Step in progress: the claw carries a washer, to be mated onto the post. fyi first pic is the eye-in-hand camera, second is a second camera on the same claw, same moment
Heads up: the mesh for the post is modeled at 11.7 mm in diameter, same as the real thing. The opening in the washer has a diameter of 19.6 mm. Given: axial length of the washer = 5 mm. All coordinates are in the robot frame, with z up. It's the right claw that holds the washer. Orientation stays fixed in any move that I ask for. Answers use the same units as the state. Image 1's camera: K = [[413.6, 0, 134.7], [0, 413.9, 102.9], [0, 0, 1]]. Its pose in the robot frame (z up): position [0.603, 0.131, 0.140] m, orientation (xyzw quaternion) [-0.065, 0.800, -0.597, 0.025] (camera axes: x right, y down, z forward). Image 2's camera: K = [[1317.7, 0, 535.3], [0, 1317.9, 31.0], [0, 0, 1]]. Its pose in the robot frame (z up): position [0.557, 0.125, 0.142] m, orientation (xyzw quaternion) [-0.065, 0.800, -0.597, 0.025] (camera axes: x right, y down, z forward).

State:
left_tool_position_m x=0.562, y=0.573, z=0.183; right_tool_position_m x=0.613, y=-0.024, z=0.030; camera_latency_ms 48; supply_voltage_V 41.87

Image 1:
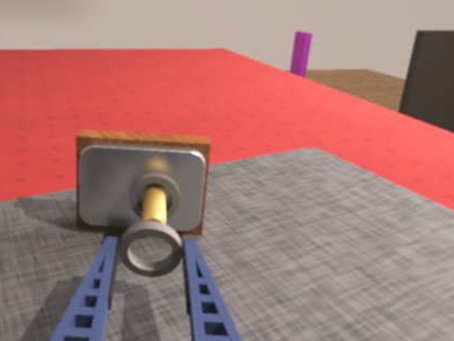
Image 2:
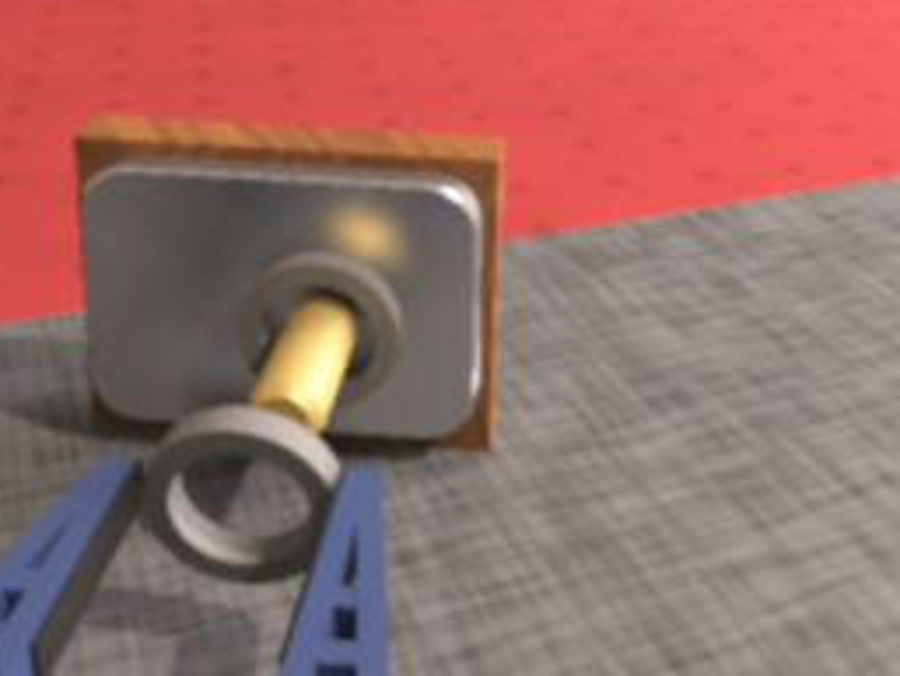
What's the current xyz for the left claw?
x=0.562, y=0.573, z=0.183

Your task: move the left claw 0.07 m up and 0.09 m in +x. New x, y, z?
x=0.652, y=0.573, z=0.253

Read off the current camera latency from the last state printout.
48 ms
